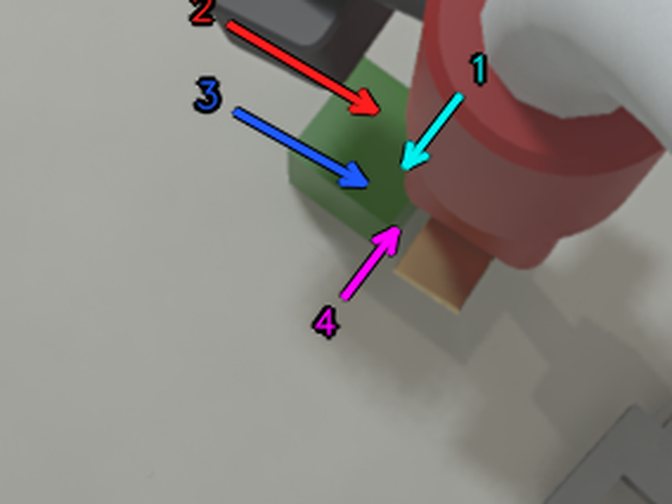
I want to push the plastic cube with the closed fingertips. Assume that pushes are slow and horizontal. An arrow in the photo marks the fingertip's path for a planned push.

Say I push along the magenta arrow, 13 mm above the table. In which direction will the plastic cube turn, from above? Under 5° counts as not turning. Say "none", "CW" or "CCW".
CCW
